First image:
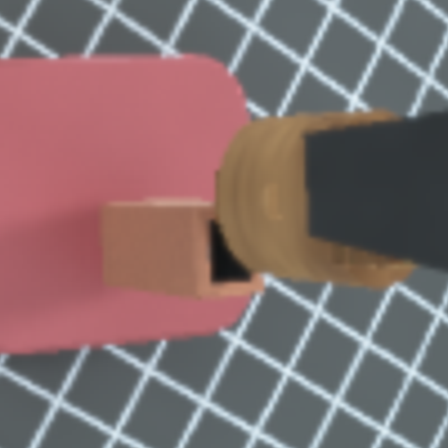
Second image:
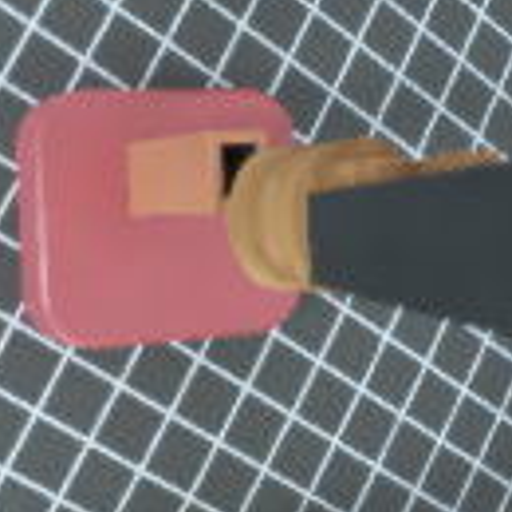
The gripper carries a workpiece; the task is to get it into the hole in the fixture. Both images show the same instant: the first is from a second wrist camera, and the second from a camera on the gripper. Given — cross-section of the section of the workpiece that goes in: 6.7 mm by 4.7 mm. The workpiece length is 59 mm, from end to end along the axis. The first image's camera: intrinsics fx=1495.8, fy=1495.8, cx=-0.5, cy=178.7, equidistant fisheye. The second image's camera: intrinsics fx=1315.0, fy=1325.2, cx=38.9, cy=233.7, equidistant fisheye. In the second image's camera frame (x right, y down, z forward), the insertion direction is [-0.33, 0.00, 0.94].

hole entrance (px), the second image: (240, 171)

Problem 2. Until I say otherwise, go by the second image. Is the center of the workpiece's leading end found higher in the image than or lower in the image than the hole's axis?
lower

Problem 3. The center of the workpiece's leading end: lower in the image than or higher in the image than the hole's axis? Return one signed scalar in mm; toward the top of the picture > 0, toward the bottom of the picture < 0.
-7
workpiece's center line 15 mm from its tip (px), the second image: (295, 218)
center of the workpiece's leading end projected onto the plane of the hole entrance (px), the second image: (240, 219)
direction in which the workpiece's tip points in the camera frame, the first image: [-0.33, 0.00, 0.94]
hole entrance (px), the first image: (230, 250)
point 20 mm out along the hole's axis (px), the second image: (313, 164)
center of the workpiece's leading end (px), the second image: (241, 219)
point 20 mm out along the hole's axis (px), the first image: (314, 257)
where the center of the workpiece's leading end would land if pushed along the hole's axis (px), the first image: (230, 196)
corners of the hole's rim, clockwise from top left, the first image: (209, 220), (249, 218), (251, 279), (211, 282)
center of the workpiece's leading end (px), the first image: (231, 196)

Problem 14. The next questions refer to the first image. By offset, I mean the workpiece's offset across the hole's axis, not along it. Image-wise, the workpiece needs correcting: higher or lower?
Lower

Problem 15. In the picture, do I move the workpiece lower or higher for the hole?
Move it lower in the picture.
